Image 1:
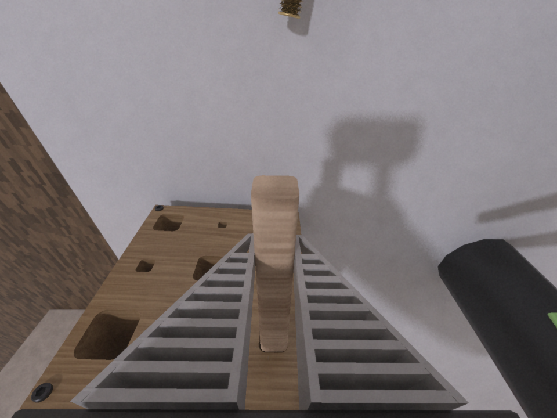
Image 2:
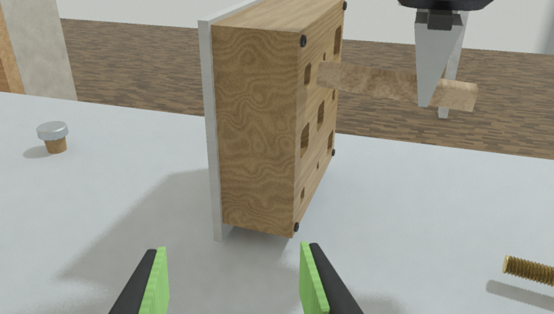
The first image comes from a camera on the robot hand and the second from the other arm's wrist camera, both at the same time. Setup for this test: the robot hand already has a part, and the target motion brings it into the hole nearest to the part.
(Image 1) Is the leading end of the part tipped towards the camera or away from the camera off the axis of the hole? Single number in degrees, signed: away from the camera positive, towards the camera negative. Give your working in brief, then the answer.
Leading end at [274, 337]
50 mm back along its center line: [274, 268]
If it were straight, that would be at [282, 276]
The difference has a component of 6.9 px away from the camera
At about 2.38 px/mm, that's 6.9 / 2.38 = 2.9 mm
Its tail end leans asin(2.9 / 50) = 3° that way, so its leading end points towards the camera
Answer: -3

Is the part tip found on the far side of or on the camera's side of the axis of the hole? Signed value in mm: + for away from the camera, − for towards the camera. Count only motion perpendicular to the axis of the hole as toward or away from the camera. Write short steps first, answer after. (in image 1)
Image 1: leading end at [274, 337], hole at [273, 336]
Image 2: leading end at [319, 73], hole at [307, 76]
Let g be the gap along the axis, d the offset away from image 1's camera, and s the offset to the right in image 1
s ≈ 0.4 mm
In image 1 it looks -0.1 mm out along the axis: 0.38 g + 0.93 d = -0.1
In image 2 it looks 6.2 mm out along the axis: 0.97 g + 0.05 d - 0.24 s = 6.2
Solving: g = 6.6 mm, d = -2.8 mm
Answer: -2.8

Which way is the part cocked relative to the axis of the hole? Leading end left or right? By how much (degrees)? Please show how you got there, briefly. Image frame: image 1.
Leading end at [274, 337]
50 mm back along its center line: [274, 268]
If it were straight, that would be at [282, 276]
The difference has a component of 8.7 px left
At about 2.83 px/mm, that's 8.7 / 2.83 = 3.1 mm
Its tail end leans asin(3.1 / 50) = 4° that way, so its leading end points right
Answer: right, 4°
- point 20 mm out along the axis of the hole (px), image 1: [275, 318]
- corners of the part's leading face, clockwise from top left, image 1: [261, 324], [286, 324], [287, 351], [260, 351]
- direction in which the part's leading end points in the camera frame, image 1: [-0.02, 0.82, 0.58]
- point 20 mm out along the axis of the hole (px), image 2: [341, 80]
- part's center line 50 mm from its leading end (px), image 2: [408, 87]
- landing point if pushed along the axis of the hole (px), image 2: [307, 71]
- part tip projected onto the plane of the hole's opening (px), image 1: [273, 342]

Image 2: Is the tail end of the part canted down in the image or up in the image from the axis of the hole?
down

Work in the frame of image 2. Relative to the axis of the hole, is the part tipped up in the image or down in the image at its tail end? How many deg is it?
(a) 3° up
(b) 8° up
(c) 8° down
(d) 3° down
d
